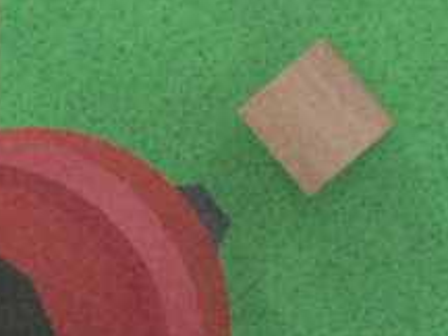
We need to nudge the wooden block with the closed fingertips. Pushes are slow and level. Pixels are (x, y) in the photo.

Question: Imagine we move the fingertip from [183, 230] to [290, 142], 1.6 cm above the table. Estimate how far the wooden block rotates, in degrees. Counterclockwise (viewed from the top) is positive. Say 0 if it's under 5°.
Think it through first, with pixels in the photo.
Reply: In the photo, it goes mostly right.
The center of mass is at [319, 115].
The push's line passes through the center of mass.
Pushing right, through the center of mass, slides it with almost no turn.
Answer: 0
